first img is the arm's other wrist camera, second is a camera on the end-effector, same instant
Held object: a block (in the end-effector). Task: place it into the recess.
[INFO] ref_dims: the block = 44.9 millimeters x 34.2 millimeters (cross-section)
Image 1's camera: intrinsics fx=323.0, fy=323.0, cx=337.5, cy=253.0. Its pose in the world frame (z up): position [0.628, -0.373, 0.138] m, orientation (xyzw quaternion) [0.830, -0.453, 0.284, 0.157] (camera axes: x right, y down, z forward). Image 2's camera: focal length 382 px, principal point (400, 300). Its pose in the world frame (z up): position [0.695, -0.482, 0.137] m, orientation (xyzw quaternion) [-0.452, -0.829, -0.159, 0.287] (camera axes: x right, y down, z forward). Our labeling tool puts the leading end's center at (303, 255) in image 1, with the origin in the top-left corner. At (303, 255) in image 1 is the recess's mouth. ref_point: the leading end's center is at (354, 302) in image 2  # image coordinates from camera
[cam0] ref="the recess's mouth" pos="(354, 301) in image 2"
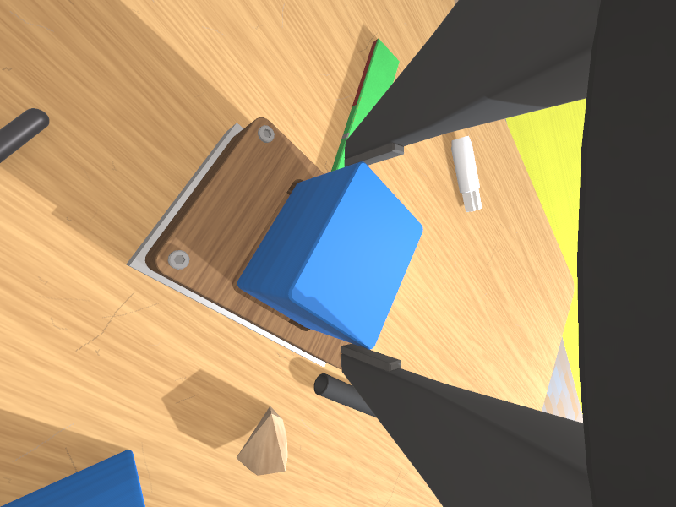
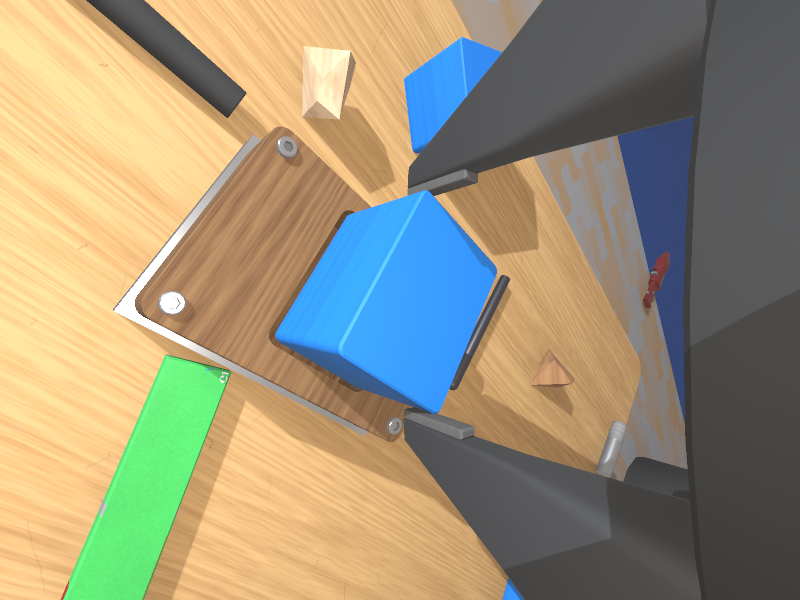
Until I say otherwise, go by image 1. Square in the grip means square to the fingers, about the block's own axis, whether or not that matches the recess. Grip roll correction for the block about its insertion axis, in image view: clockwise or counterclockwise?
counterclockwise
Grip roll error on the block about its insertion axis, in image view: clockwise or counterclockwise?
clockwise
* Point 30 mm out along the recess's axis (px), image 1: (355, 256)
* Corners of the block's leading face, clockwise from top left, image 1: (299, 182), (355, 233), (308, 327), (236, 284)
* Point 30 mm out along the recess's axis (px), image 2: (416, 302)
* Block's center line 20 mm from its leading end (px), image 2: (393, 302)
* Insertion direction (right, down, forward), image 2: [-0.62, 0.00, 0.78]
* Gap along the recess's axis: 0 mm
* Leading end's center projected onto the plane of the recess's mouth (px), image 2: (354, 302)
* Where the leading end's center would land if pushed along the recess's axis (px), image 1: (303, 255)
